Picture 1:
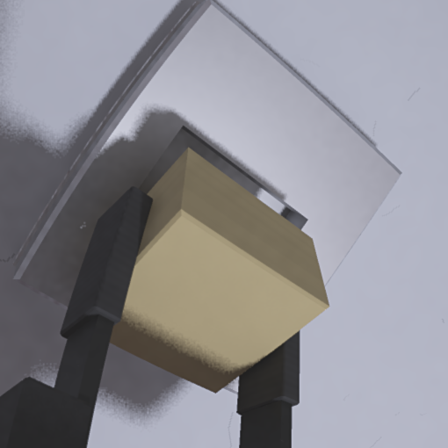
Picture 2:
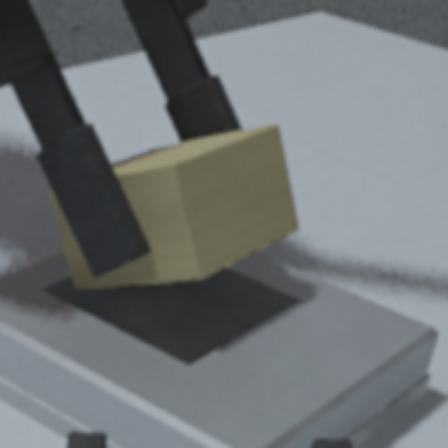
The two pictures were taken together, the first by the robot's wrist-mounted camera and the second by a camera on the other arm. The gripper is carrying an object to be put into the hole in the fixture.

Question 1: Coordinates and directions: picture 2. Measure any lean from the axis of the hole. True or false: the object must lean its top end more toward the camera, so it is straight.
True
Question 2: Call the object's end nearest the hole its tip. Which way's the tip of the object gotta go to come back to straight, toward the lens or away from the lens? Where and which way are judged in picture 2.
Away
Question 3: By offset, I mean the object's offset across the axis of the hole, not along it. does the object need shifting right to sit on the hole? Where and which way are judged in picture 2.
no
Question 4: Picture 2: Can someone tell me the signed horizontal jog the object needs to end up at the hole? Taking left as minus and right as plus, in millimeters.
-2.9 mm
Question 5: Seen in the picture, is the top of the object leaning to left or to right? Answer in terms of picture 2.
left
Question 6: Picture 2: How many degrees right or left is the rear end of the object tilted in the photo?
21.2° left.
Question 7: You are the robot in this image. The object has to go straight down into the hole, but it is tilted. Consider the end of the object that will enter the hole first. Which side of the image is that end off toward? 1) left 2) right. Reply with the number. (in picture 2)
2
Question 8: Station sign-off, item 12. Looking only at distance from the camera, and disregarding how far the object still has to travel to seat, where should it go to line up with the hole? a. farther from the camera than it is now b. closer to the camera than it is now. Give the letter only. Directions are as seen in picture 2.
b
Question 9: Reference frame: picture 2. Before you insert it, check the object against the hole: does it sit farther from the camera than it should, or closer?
Farther
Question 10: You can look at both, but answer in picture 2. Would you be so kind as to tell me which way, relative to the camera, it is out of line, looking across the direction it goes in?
Away from the camera
